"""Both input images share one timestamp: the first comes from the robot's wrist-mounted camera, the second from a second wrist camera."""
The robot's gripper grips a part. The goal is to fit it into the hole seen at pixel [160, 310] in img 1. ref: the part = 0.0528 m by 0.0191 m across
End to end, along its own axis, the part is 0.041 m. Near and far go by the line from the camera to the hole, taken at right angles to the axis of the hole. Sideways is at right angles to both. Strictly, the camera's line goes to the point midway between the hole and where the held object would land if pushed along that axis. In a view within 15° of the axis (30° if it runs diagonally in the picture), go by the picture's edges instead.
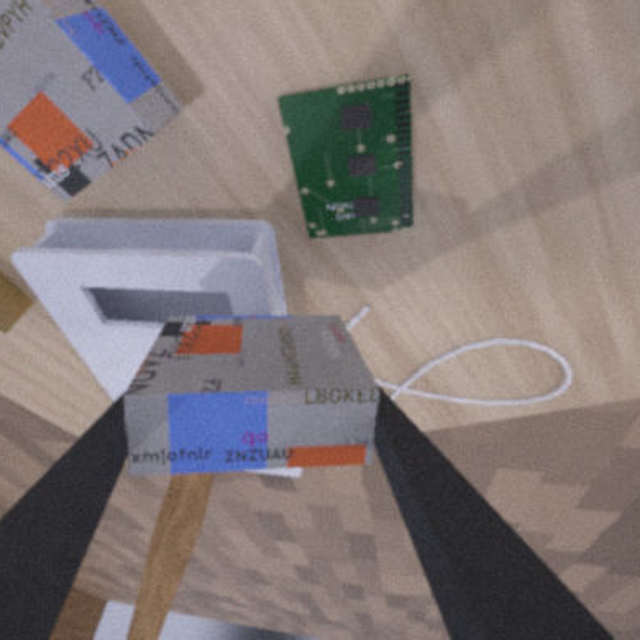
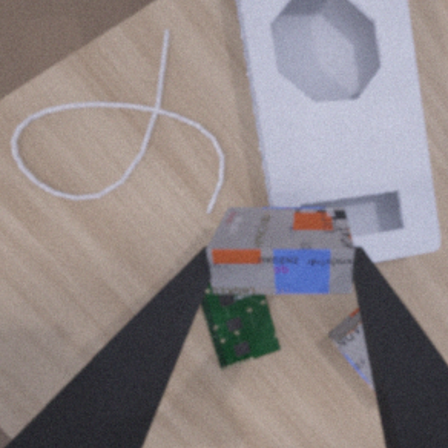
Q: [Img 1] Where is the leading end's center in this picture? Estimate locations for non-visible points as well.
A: [256, 343]
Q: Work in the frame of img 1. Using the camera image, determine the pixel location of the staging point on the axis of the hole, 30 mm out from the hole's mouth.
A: [118, 386]
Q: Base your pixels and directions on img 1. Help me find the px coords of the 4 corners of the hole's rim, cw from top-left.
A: [79, 286], [227, 292], [239, 333], [103, 325]
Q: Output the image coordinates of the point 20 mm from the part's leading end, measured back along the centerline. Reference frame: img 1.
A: [255, 377]
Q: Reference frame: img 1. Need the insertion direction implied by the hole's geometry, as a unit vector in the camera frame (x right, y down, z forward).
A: [0.14, -0.62, 0.77]
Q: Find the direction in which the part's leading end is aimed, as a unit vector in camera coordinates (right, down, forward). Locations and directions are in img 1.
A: [-0.10, -0.21, 0.97]
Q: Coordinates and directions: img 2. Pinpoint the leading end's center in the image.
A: [287, 225]
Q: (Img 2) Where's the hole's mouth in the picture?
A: [354, 216]
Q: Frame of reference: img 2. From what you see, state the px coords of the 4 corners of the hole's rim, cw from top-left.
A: [300, 204], [399, 190], [404, 228], [307, 245]
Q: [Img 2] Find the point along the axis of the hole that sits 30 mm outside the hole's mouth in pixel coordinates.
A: [377, 211]
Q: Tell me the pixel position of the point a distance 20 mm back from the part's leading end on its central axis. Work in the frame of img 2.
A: [284, 245]
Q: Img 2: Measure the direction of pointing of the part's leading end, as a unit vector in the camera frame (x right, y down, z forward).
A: [0.00, -0.48, 0.88]
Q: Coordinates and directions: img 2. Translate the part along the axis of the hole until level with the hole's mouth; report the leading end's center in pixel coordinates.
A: [283, 226]
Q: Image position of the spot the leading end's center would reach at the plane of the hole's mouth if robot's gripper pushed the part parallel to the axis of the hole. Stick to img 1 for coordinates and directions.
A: [263, 316]
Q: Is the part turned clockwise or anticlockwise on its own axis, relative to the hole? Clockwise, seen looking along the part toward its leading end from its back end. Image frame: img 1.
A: Clockwise
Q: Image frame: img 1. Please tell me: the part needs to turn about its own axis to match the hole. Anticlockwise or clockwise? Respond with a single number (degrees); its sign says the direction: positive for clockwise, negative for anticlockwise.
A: -6.3
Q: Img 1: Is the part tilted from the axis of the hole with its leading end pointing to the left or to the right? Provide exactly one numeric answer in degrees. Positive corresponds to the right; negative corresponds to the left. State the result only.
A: -1.9
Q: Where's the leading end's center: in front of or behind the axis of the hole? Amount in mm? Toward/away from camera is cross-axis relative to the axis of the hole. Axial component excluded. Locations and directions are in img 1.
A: In front, 16.8 mm
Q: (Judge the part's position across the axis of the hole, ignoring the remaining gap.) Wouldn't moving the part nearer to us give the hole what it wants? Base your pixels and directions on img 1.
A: No
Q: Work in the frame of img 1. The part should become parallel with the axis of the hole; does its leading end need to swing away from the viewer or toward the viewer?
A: Toward
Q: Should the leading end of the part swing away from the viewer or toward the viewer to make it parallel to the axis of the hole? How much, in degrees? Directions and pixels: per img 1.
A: Toward, 29.9°
